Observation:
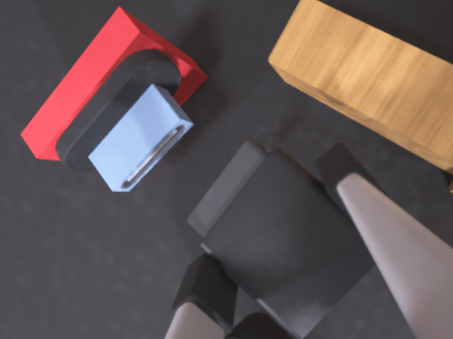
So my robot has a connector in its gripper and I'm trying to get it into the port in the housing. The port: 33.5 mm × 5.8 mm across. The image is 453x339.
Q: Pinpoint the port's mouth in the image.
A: (152, 158)
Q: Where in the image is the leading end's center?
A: (218, 181)
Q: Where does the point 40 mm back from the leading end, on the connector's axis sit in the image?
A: (318, 271)
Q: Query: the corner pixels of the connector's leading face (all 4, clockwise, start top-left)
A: (247, 136), (253, 139), (192, 220), (184, 221)
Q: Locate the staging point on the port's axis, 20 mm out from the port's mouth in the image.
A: (185, 201)
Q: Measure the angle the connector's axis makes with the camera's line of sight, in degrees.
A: 70.0 deg
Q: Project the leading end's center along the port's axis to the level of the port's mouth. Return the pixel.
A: (171, 119)
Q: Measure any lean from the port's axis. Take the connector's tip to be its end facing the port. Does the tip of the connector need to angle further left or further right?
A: Further right
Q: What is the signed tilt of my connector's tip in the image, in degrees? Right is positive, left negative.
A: -9.3°
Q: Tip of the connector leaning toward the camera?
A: No
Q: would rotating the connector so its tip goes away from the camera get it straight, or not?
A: no
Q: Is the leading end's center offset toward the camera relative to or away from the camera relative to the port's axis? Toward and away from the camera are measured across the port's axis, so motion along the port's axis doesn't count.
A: Toward
